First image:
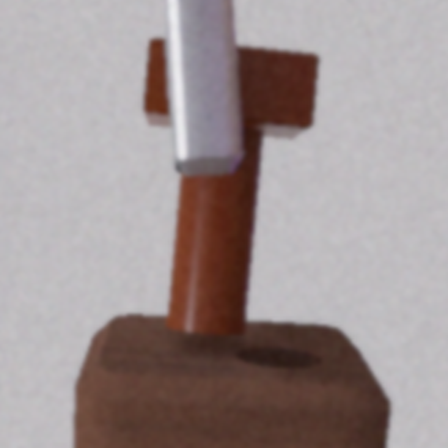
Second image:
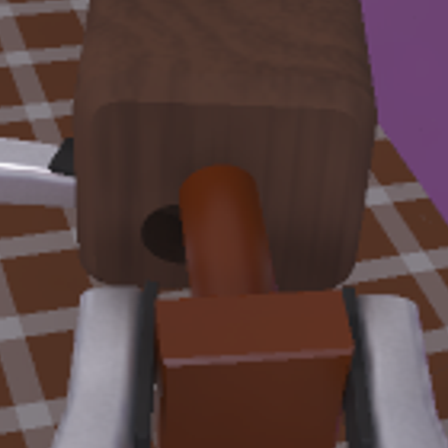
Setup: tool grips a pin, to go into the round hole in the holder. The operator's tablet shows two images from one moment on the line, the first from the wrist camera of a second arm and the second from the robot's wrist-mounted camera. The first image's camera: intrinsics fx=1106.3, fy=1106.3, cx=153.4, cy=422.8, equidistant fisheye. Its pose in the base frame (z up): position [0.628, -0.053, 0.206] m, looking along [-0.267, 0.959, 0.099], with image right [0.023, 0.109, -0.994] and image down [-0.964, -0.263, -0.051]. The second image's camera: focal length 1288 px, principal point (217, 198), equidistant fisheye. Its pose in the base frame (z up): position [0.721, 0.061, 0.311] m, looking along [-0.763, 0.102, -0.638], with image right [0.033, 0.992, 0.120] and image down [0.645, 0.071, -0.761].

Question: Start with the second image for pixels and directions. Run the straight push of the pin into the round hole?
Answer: Not yet. Tilt the pin's tail end 6.6° to the left and 2.4° nearer to the camera, pivoting on its tip. Move the pin 4 mm to the left and 8 mm further from the camera. Then slide it straight in.
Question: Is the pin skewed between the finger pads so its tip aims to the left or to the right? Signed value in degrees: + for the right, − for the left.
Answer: -6.7
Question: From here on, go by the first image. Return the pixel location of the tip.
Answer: (205, 329)
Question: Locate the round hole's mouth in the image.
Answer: (278, 357)
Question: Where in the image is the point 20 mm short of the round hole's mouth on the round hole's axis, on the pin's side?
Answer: (290, 185)
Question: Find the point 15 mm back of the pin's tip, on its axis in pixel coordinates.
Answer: (217, 203)
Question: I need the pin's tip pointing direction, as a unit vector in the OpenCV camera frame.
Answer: [-0.09, 0.98, 0.19]
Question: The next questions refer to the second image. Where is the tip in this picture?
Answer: (218, 194)
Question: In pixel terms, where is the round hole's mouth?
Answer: (181, 234)
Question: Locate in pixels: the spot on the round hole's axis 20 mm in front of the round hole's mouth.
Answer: (176, 354)
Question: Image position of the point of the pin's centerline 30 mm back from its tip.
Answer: (250, 394)
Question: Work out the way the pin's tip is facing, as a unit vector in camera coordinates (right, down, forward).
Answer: [-0.11, -0.69, 0.72]
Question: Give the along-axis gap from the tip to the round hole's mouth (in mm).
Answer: 2 mm
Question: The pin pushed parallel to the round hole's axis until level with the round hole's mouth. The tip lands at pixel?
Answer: (218, 183)
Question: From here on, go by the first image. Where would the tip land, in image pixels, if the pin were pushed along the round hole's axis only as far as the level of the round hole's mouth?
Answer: (204, 345)
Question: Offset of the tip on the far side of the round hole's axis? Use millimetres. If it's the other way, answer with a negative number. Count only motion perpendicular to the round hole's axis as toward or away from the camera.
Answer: +4
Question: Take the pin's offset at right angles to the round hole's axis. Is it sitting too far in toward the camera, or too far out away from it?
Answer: Too far out away from it
